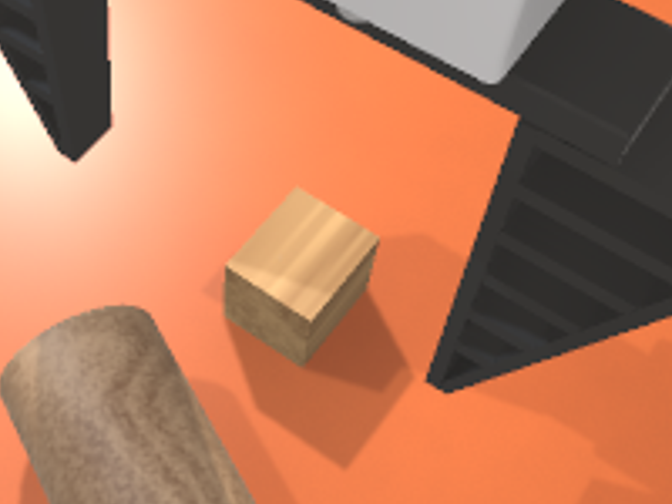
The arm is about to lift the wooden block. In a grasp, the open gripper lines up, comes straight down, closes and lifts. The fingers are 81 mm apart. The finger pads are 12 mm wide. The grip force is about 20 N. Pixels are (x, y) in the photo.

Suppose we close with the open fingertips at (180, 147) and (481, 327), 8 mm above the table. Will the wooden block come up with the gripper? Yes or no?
Yes
